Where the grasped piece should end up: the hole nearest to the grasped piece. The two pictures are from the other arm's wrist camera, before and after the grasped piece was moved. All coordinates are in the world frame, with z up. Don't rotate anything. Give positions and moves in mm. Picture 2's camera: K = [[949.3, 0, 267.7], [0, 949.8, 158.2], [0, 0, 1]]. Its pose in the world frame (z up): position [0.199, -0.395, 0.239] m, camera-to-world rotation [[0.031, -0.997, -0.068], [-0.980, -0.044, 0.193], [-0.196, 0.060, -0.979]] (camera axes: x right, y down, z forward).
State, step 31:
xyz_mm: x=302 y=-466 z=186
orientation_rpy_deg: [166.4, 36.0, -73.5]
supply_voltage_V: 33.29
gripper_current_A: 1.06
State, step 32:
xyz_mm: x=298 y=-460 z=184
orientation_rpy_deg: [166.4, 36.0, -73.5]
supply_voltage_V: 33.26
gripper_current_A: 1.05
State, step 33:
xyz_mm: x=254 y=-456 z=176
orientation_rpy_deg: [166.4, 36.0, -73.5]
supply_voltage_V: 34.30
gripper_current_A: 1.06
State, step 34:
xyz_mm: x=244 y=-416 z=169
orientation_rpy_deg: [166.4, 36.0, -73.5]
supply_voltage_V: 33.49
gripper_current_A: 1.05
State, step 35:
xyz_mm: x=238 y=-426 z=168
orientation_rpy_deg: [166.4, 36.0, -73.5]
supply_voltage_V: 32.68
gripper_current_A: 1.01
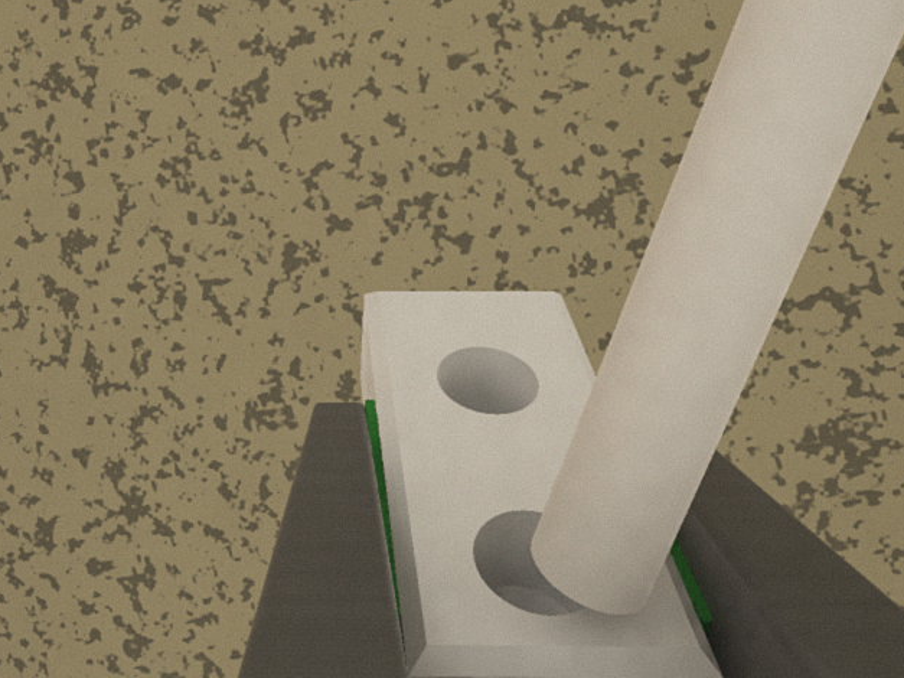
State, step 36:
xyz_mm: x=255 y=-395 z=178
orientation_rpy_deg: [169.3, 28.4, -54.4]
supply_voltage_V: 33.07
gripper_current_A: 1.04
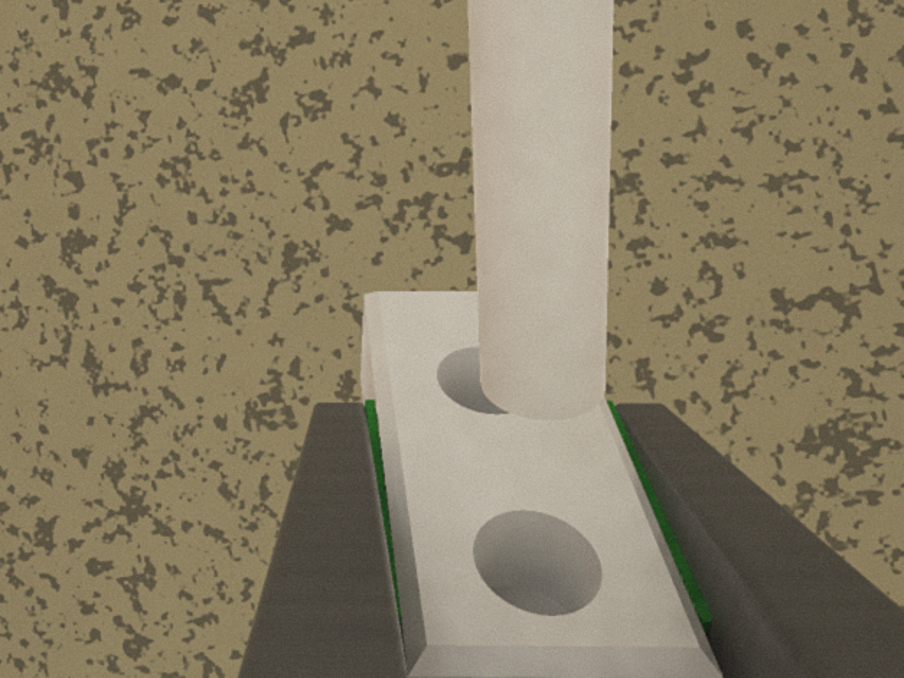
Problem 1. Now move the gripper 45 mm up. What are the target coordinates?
x=255 y=-395 z=223
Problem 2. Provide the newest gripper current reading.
1.04 A
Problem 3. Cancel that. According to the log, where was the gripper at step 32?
x=298 y=-460 z=184
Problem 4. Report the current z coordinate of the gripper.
178 mm
